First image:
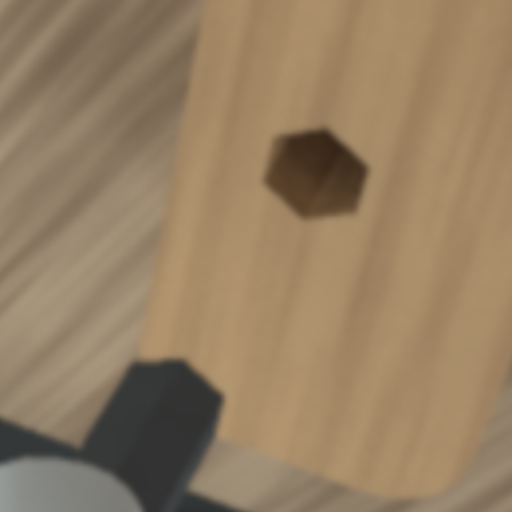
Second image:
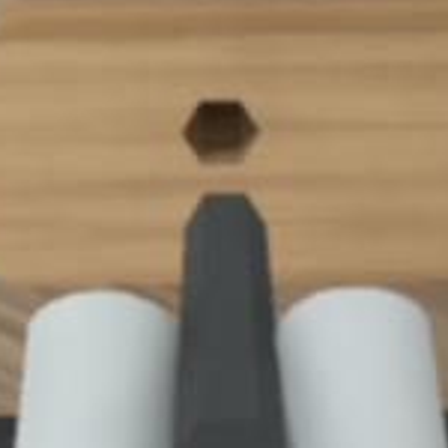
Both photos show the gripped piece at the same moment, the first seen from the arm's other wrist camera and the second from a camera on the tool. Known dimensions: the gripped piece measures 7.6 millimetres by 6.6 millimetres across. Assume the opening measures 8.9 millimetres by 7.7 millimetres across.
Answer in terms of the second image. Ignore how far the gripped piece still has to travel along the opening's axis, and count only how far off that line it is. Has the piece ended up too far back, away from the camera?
No
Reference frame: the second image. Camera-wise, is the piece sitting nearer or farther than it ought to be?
nearer
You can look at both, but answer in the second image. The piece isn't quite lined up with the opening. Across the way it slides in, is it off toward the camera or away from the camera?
toward
